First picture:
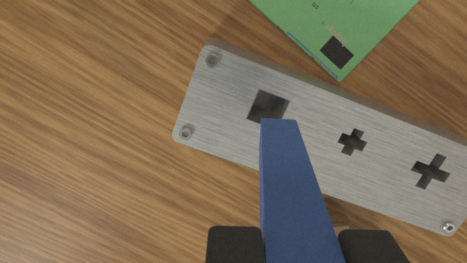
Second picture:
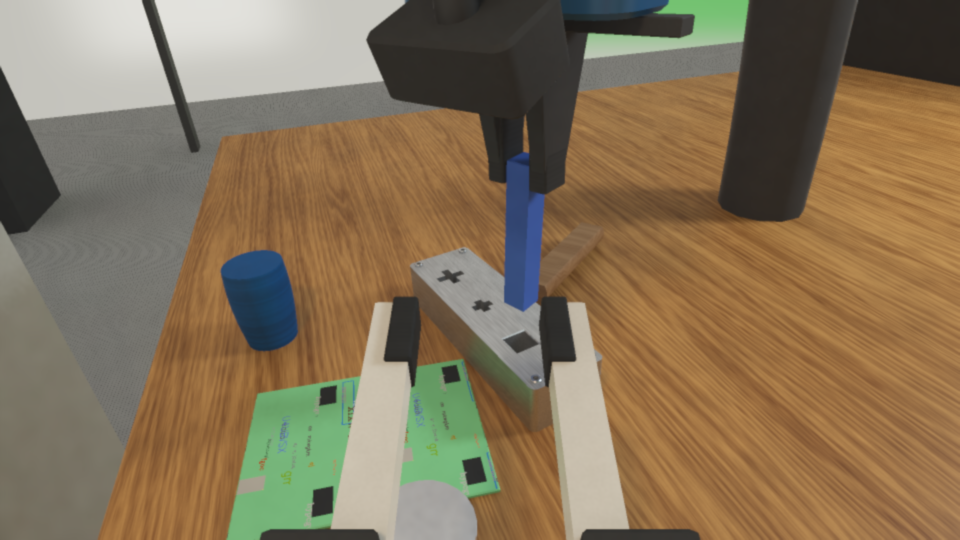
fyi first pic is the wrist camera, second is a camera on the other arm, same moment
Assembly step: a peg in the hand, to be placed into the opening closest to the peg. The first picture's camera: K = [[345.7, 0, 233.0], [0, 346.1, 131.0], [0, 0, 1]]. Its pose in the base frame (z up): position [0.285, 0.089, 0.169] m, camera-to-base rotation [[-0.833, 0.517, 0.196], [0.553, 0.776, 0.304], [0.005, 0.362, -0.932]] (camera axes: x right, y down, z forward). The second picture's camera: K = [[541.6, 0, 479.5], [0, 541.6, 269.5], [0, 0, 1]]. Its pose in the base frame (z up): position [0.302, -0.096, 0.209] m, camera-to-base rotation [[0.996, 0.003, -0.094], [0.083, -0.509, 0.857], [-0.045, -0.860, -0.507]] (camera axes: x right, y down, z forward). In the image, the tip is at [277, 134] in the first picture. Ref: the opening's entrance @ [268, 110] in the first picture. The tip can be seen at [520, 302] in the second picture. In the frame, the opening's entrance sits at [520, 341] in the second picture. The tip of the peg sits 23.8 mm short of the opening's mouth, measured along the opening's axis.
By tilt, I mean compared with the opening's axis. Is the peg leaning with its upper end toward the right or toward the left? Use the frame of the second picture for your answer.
Its upper end is leaning toward the right.
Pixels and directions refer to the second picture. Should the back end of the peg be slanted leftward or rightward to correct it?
It should be slanted leftward.
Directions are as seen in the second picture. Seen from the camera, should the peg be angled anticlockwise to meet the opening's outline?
No
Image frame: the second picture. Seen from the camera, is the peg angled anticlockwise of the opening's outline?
Yes
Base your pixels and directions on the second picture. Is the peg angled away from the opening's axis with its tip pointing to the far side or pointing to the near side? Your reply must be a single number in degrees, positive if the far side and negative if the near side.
4
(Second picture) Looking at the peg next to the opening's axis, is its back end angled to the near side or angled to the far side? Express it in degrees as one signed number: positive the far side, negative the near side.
-4
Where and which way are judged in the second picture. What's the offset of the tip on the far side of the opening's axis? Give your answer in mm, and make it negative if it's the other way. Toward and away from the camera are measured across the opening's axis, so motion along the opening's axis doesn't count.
1.8
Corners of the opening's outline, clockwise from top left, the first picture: [259, 89], [290, 101], [276, 130], [246, 119]
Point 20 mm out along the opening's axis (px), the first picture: [273, 126]
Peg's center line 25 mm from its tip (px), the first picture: [281, 163]
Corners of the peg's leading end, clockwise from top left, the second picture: [505, 303], [518, 292], [536, 301], [523, 312]
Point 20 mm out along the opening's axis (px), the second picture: [520, 310]
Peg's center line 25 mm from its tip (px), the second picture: [522, 261]
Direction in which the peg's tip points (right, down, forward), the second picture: [0.01, 0.83, 0.56]
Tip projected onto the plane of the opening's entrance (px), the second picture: [521, 339]
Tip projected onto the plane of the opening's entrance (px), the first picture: [270, 114]
